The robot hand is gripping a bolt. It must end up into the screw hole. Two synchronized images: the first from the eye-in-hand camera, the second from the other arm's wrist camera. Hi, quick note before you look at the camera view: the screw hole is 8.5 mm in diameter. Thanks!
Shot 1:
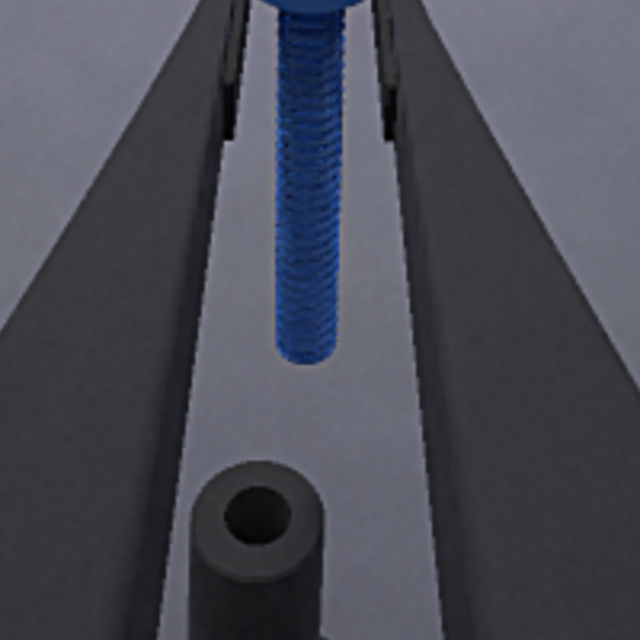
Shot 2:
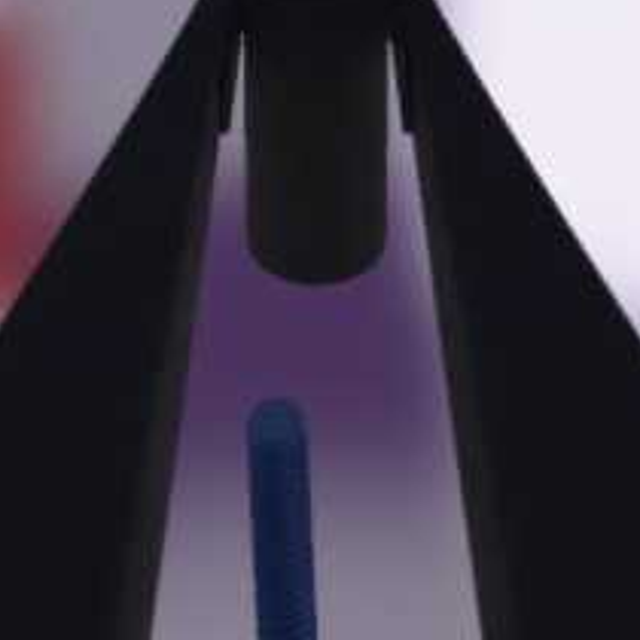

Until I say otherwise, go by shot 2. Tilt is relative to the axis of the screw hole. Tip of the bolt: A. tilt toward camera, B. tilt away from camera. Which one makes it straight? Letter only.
A
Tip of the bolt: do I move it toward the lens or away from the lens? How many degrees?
Toward the lens, 6°
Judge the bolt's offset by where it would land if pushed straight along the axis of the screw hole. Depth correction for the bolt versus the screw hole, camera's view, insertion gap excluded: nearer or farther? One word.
farther
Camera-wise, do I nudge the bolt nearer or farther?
farther
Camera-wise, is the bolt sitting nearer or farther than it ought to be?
nearer
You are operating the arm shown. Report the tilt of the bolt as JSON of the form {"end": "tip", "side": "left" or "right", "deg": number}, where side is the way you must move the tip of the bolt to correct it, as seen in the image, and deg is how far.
{"end": "tip", "side": "right", "deg": 2}
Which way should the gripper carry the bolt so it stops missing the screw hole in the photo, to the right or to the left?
It should carry it to the right.
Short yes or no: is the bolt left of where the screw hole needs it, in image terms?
Yes
